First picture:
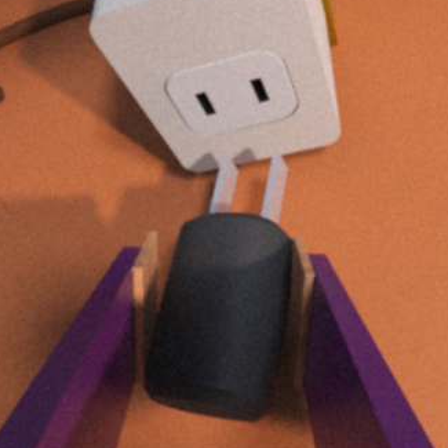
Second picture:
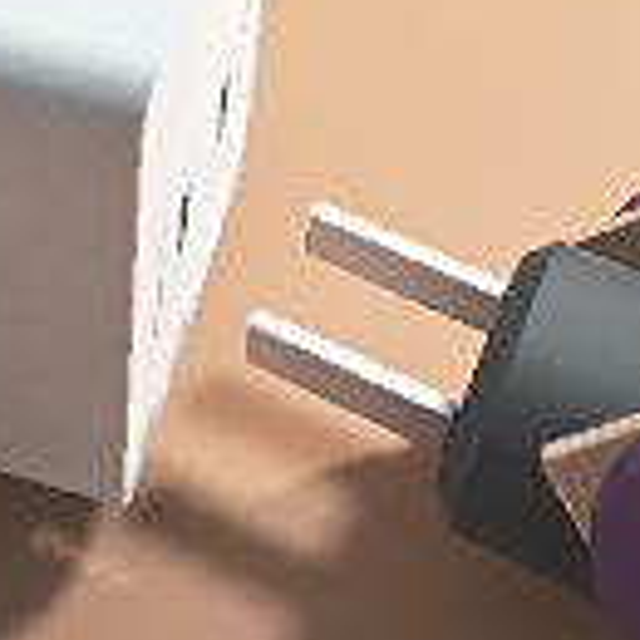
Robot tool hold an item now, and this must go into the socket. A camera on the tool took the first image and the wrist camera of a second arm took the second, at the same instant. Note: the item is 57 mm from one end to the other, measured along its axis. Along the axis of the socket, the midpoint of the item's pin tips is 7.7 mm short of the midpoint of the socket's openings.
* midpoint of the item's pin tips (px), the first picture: [255, 161]
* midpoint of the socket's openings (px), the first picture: [232, 97]
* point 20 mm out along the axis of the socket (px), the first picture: [232, 170]
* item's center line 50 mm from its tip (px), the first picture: [210, 374]
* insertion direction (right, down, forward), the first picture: [-0.01, -0.86, 0.52]
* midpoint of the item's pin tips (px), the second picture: [279, 278]
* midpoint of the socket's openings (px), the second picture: [204, 161]
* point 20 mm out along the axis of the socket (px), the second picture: [438, 219]
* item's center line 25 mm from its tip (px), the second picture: [546, 400]
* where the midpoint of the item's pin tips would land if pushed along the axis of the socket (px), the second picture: [196, 256]
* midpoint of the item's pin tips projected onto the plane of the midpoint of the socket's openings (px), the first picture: [254, 135]
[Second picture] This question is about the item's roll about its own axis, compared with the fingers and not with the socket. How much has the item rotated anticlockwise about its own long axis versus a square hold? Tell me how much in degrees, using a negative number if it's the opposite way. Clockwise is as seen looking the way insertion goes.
24
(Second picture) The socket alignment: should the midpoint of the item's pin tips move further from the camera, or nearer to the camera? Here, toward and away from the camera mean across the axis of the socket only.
nearer
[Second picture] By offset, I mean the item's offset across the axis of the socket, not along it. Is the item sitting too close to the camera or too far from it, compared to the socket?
Too far
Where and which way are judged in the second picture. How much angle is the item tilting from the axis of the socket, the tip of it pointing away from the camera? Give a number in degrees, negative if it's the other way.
7
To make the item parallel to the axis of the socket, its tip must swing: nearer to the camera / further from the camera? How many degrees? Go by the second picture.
nearer, 7 degrees
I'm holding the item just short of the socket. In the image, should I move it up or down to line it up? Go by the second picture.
up
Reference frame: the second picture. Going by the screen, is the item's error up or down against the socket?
The error is down on the screen.
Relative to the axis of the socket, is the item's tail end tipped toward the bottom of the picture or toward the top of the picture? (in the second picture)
down
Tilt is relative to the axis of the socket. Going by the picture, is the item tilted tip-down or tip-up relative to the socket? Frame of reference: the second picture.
tip-up
